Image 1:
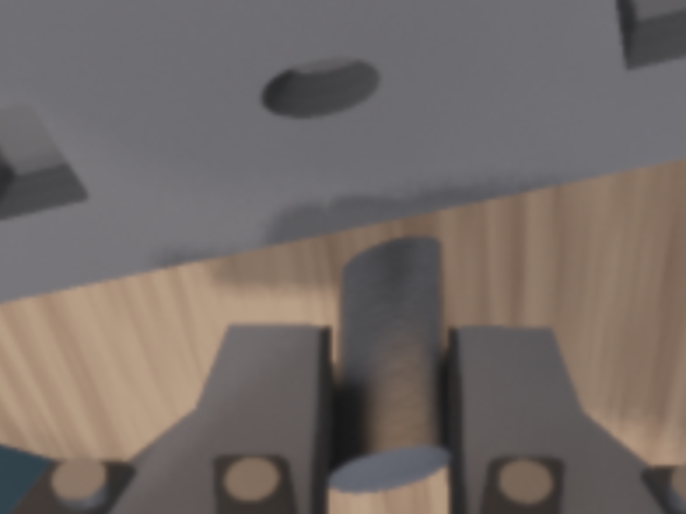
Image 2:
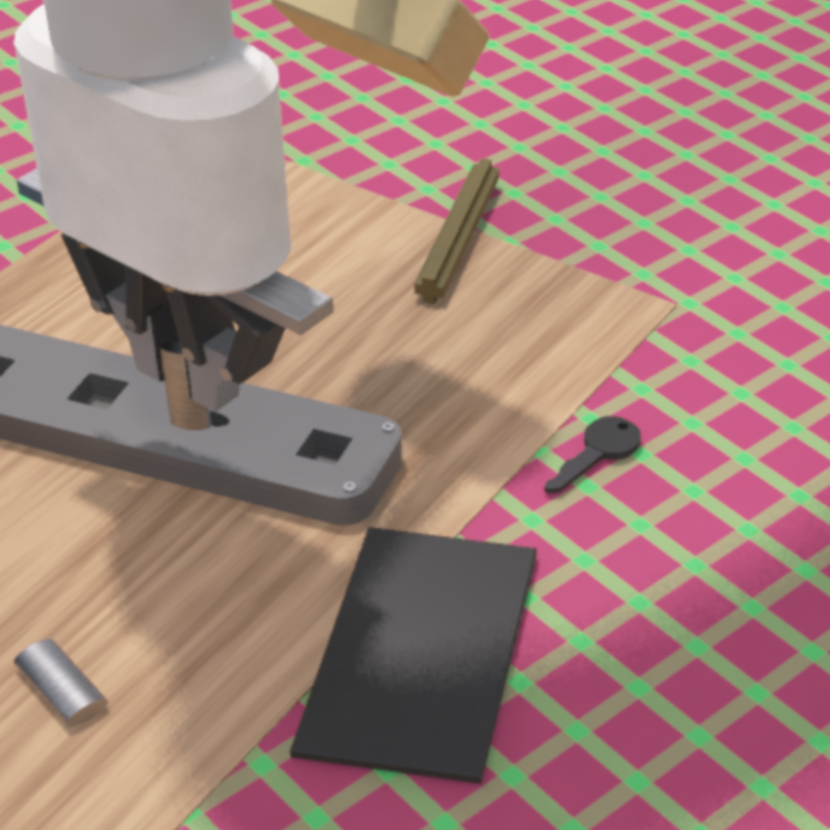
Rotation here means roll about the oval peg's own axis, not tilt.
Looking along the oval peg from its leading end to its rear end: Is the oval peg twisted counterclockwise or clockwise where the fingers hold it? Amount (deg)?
27° clockwise
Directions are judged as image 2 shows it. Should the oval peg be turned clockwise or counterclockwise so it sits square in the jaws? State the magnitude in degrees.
27° clockwise
